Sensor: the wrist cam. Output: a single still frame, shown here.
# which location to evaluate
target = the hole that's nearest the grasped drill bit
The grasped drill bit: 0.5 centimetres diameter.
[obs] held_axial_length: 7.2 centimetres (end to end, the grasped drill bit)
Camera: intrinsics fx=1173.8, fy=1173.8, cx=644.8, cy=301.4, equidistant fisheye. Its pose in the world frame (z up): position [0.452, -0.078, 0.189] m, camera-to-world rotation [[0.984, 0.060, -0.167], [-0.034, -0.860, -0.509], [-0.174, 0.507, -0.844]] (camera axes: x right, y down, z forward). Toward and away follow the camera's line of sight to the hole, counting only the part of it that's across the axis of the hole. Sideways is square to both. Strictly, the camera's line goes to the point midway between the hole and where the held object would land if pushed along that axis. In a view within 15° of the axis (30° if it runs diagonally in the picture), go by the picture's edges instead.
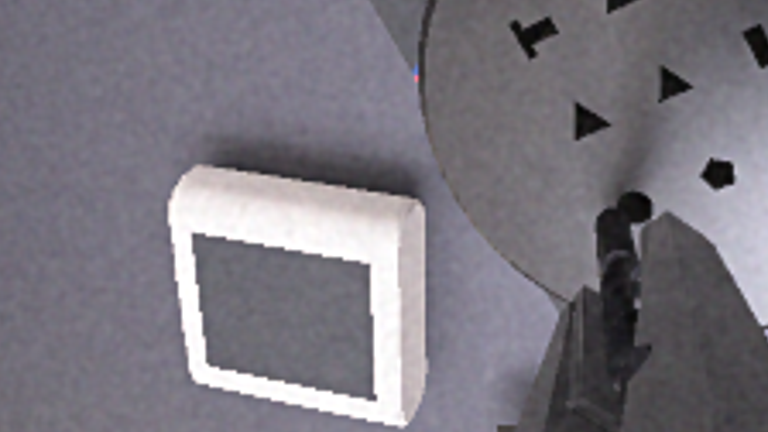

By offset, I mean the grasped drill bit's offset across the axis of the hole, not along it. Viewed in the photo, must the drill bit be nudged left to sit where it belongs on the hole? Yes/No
No

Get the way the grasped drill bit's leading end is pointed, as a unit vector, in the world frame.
[-0.23, -0.29, -0.93]

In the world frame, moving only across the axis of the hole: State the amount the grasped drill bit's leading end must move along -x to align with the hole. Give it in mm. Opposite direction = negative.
-2.9

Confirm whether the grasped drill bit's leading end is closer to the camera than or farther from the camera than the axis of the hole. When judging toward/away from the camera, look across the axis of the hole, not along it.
Farther

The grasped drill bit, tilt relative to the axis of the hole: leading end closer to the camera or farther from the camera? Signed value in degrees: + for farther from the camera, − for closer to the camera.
21

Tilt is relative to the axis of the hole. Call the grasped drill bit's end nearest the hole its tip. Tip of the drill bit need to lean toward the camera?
Yes

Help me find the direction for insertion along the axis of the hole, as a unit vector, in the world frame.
[0.00, 0.00, -1.00]
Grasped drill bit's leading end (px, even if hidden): [612, 223]
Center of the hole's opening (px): [635, 207]
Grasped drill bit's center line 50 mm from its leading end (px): [625, 308]
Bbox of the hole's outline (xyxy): [616, 190, 653, 224]
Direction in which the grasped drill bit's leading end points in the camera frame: [-0.05, -0.24, 0.97]
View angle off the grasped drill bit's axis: 10°
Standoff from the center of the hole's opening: 3.0 mm
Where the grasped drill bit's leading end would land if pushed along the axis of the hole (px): [616, 214]
